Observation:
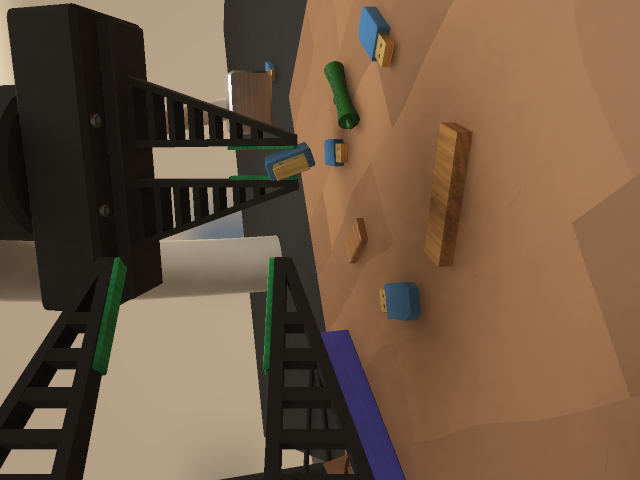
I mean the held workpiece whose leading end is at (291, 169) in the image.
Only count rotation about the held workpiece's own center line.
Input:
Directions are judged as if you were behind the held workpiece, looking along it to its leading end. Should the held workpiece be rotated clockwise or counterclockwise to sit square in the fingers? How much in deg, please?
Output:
19° counterclockwise
